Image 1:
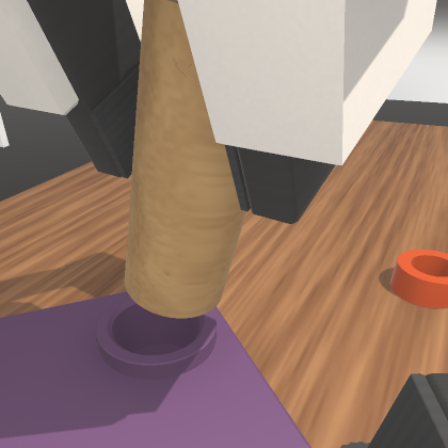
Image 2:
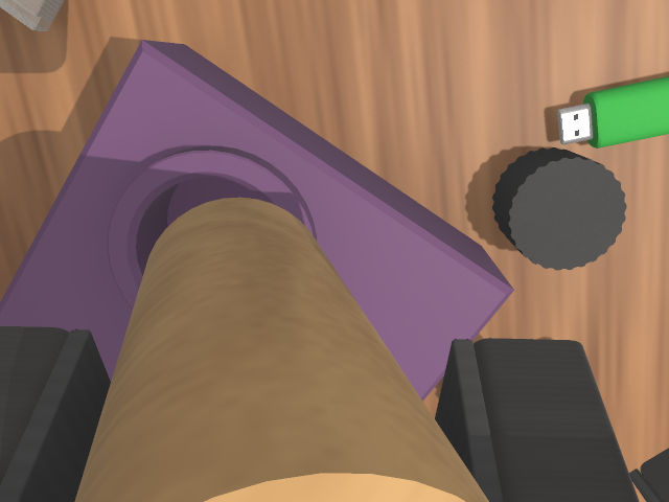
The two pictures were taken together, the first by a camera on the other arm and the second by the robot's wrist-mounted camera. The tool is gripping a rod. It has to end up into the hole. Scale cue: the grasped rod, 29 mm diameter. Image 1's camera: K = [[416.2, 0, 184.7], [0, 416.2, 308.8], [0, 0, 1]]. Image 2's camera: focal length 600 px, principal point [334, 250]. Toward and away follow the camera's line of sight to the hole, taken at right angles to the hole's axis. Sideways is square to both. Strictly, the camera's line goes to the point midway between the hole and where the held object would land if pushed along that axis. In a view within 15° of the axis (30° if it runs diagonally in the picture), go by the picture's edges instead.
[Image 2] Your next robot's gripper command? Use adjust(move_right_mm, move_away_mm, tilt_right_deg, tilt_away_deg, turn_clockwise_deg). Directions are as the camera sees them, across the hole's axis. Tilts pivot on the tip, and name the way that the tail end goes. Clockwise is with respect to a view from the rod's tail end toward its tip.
adjust(-6.7, 4.8, -10, 7, 0)
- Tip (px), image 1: [174, 283]
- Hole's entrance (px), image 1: [155, 321]
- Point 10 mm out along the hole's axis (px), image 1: [153, 296]
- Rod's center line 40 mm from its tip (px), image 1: [197, 150]
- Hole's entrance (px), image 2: [210, 255]
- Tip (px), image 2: [238, 286]
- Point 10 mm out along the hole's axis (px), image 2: [198, 273]
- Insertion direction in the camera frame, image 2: [0.02, -0.30, 0.95]
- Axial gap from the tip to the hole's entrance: 17.9 mm
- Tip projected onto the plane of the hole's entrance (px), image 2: [254, 252]
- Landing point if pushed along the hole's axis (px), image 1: [176, 330]
